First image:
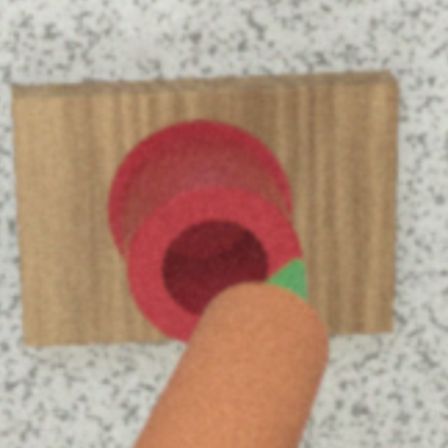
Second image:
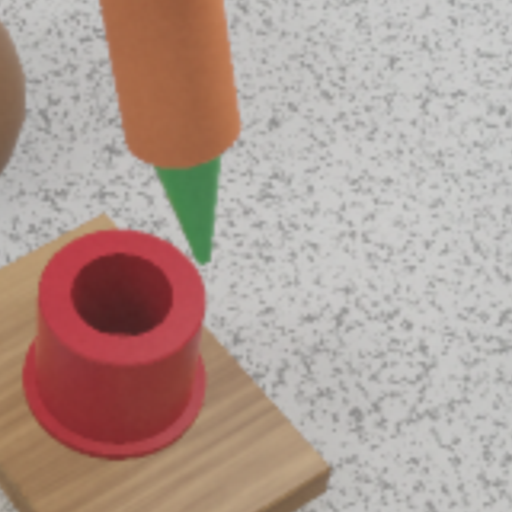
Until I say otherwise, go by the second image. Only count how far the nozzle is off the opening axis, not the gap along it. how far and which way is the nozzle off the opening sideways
12 mm right
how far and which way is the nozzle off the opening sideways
12 mm right
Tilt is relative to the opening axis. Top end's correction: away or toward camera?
toward
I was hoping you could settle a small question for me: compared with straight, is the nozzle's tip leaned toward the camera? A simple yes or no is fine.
Yes
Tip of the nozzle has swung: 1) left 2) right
2
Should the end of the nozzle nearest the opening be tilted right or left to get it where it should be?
left
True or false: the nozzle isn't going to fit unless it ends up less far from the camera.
False
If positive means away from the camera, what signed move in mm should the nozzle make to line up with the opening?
+3 mm
